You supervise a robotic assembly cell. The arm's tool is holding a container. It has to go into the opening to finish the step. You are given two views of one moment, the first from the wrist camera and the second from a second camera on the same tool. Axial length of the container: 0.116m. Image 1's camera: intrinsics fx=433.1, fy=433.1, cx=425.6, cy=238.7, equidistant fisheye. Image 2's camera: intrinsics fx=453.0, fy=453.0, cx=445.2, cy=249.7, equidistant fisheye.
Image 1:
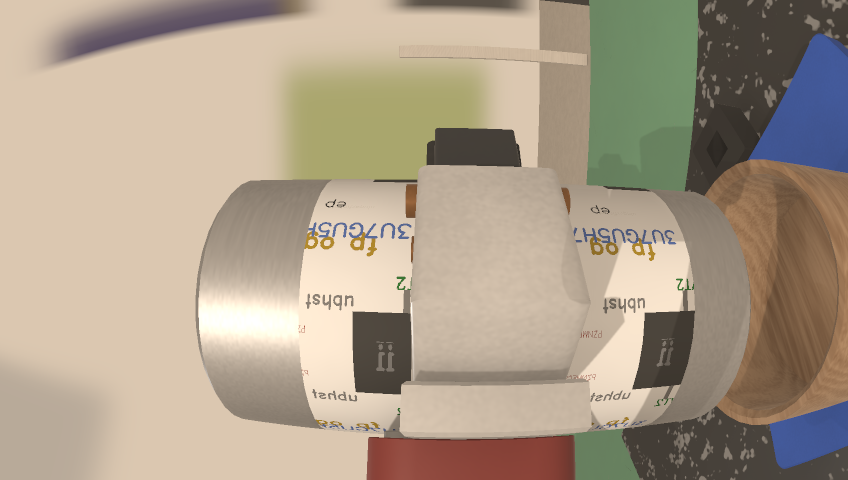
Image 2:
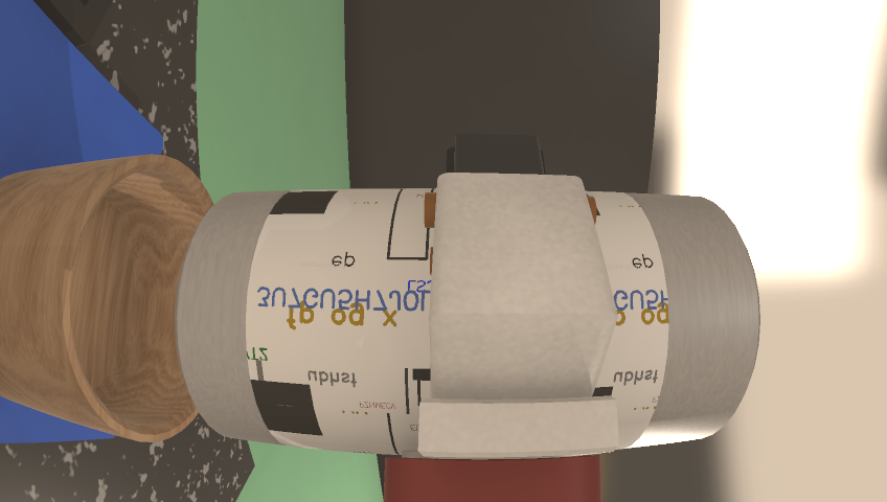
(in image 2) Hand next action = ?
It's lined up and straight, so guide it straight in.
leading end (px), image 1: (684, 305)
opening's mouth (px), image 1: (746, 292)
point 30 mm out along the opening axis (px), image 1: (666, 296)
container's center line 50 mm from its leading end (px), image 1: (510, 308)
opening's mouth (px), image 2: (165, 299)
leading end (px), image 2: (238, 315)
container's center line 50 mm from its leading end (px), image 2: (435, 322)
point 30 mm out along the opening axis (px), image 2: (259, 305)
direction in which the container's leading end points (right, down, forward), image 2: [-1.00, -0.01, 0.02]
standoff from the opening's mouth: 24.5 mm
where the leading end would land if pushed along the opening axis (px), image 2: (163, 309)
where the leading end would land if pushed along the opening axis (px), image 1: (748, 301)
